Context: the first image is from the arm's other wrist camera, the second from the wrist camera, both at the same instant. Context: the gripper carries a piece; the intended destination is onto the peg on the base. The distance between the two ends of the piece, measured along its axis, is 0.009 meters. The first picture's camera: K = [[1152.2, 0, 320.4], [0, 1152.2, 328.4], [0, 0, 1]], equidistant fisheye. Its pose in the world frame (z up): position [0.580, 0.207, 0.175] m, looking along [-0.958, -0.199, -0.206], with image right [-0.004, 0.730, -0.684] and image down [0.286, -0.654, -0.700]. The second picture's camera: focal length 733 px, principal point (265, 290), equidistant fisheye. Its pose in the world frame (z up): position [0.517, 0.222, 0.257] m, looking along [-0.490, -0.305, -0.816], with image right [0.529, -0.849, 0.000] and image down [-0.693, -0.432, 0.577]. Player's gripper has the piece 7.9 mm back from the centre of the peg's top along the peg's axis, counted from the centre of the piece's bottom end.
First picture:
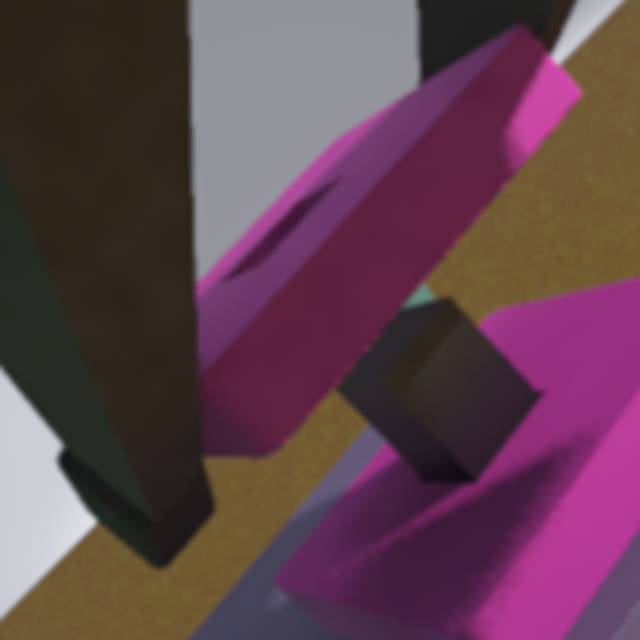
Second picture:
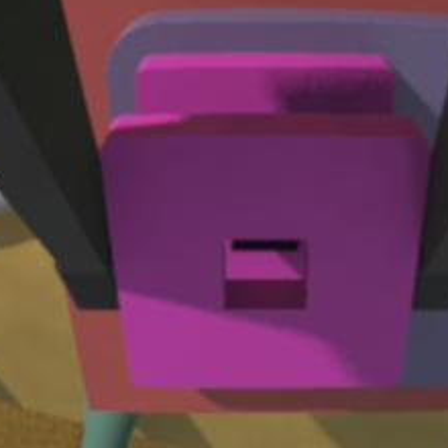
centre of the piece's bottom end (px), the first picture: (338, 291)
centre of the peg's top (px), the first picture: (388, 342)
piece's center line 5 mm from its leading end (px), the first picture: (306, 257)
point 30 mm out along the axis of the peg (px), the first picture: (193, 140)
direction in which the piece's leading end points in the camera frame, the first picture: [0.68, 0.70, 0.21]
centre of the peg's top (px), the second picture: (265, 222)
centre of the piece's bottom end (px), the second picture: (265, 246)
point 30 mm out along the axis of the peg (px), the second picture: (265, 326)
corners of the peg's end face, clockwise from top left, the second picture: (229, 192), (300, 192), (298, 251), (231, 251)
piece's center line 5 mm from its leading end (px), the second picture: (265, 262)
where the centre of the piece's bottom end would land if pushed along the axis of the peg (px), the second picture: (265, 222)
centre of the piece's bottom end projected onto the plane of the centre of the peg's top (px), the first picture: (388, 342)
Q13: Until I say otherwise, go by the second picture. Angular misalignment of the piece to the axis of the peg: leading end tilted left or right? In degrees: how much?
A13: 0 degrees
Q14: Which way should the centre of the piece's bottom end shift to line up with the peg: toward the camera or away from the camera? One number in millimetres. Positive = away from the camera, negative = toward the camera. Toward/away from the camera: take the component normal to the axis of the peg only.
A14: 0.0
